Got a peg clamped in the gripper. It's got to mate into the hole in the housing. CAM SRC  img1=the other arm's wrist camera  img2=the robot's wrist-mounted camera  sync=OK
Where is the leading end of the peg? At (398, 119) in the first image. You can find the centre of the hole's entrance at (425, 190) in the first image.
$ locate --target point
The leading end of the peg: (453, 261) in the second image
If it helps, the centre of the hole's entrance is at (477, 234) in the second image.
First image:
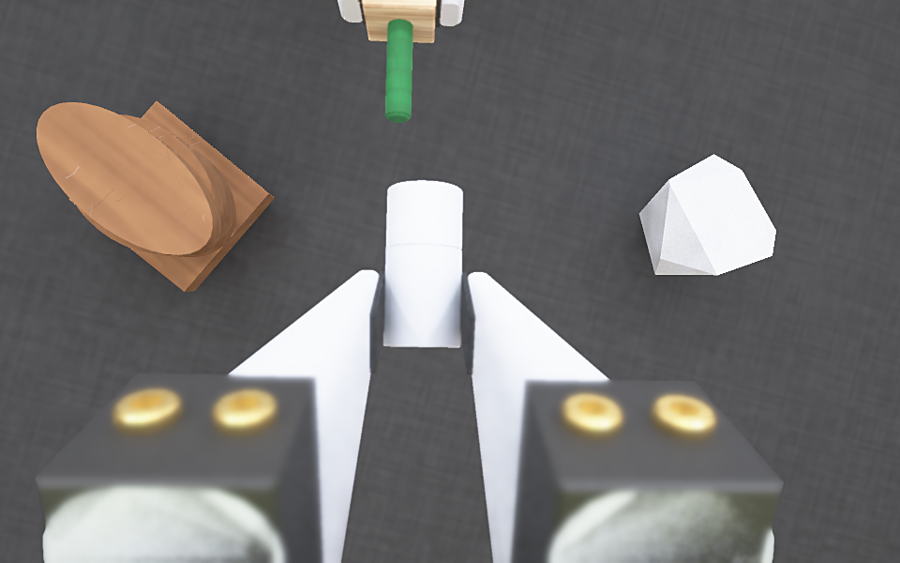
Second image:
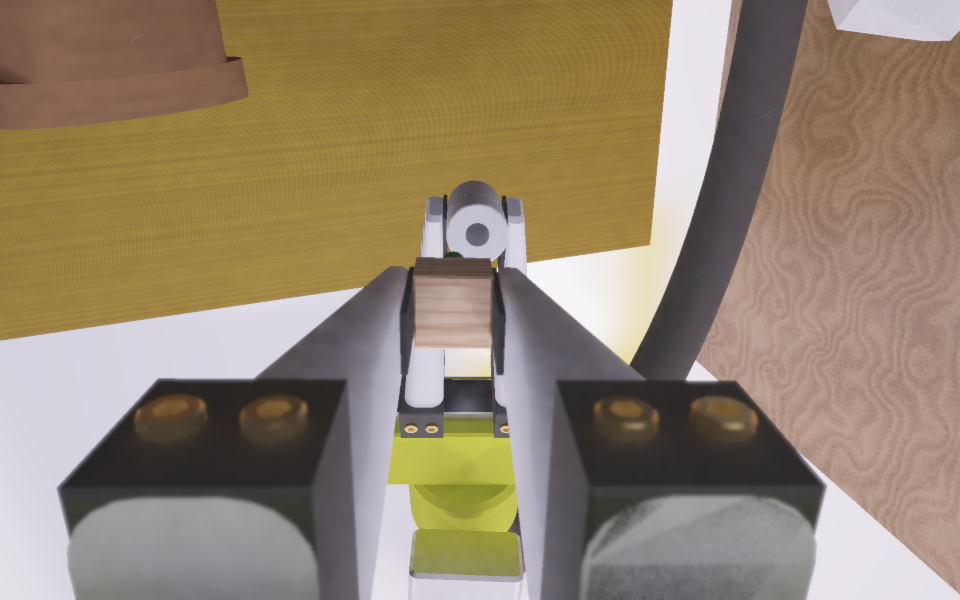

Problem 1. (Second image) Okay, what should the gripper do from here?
Shift the peg 6.9 mm to the right and 2.6 mm nearer to the camera. Then slide it straight in.
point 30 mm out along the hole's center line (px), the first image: (427, 69)
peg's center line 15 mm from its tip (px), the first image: (399, 58)
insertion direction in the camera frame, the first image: [-0.02, 0.99, -0.11]
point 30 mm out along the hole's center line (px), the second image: (481, 266)
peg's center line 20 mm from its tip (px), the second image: (453, 286)
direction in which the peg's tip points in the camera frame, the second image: [-0.03, -0.35, 0.94]
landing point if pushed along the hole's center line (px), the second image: (453, 244)
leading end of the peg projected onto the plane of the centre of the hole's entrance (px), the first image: (396, 186)
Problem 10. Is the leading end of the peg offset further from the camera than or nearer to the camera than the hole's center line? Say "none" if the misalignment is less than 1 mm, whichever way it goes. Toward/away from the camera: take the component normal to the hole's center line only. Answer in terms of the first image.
nearer
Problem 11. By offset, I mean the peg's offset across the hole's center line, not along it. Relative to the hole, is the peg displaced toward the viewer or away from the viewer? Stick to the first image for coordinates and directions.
Toward the viewer
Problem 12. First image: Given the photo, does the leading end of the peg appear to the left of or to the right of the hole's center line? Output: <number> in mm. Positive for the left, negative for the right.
6.8
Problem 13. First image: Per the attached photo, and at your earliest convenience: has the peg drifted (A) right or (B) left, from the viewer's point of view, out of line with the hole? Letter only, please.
B
